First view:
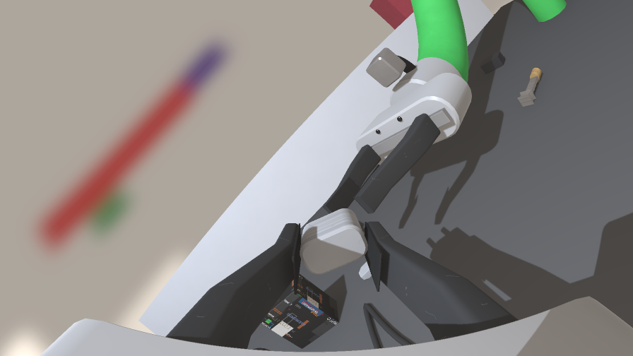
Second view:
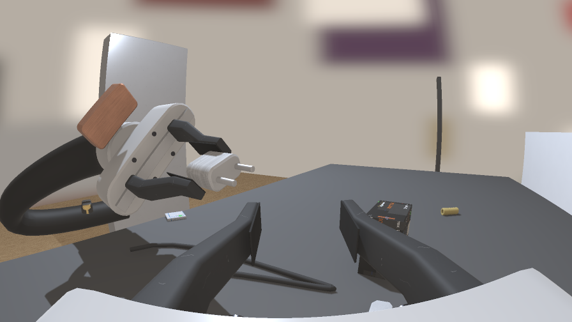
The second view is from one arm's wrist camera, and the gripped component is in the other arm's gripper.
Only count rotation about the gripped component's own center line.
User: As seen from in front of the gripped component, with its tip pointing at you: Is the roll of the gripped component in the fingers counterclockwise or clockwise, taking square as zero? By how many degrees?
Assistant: 24° clockwise
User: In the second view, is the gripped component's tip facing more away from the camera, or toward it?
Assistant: Toward
